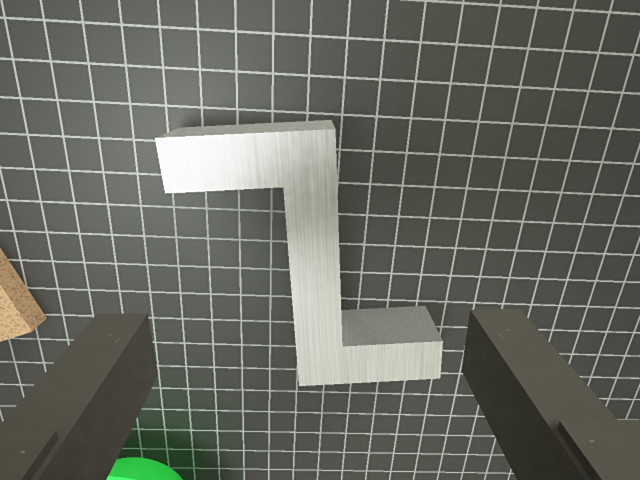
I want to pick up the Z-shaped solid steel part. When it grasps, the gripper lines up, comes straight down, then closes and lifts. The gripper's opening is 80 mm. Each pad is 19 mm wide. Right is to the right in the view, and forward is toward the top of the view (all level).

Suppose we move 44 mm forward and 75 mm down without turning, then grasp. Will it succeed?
No

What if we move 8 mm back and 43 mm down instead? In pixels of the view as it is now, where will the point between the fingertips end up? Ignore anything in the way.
[310, 289]
